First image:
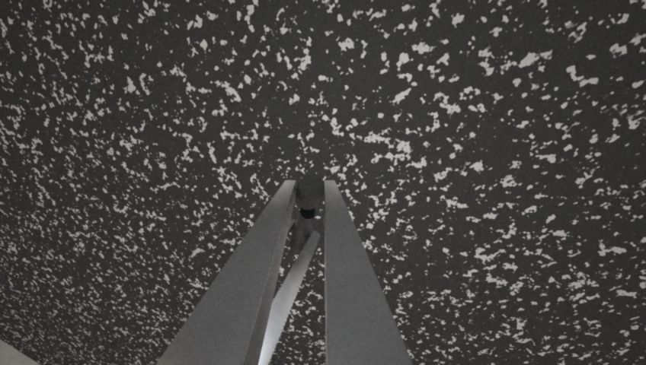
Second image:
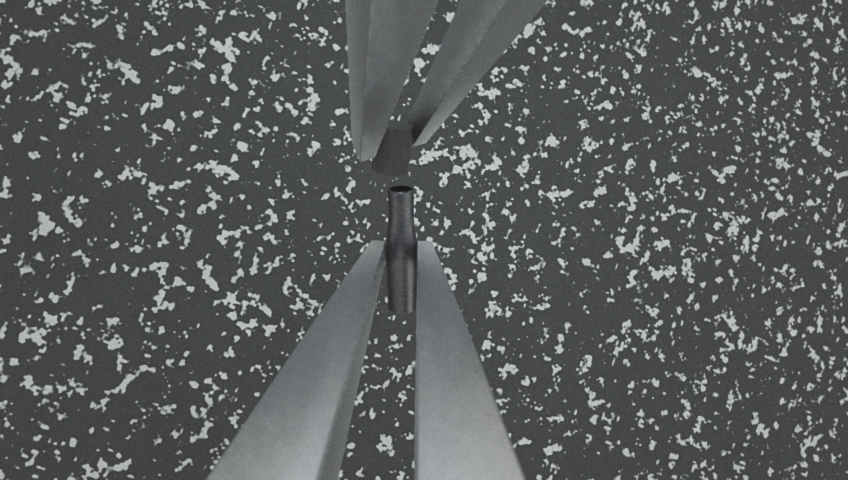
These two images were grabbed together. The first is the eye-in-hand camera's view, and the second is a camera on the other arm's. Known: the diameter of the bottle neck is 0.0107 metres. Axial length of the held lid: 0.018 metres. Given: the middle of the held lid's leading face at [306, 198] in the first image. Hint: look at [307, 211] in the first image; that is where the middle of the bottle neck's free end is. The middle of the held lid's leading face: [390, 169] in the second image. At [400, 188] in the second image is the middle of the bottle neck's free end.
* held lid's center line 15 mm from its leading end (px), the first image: [311, 188]
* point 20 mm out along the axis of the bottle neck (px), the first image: [312, 195]
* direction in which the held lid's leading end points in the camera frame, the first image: [-0.24, 0.42, 0.88]
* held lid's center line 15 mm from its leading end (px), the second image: [393, 131]
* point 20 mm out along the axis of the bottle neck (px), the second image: [400, 137]
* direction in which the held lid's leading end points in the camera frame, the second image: [-0.12, 0.85, 0.51]
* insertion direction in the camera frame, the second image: [-0.01, 0.90, 0.44]
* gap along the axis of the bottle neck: 7 mm
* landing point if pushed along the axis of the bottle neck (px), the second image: [390, 185]
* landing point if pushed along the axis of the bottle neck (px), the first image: [304, 203]
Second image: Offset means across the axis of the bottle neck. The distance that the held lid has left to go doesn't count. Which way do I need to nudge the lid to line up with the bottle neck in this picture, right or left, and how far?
Right, 4 mm
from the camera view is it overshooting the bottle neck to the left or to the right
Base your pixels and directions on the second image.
to the left
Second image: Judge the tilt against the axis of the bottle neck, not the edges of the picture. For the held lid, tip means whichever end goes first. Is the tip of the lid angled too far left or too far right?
Too far left
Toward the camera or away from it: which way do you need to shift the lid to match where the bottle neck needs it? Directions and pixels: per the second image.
Toward
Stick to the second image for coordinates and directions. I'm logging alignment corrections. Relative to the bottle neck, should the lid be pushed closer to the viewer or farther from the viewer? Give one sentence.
It should be pushed closer to the viewer.
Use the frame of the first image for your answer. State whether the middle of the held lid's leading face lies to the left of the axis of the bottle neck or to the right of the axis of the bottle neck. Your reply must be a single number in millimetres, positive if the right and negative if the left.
-3
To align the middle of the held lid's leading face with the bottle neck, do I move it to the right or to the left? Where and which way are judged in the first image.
right
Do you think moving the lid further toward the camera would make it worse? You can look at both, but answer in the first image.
No
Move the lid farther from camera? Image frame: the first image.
No
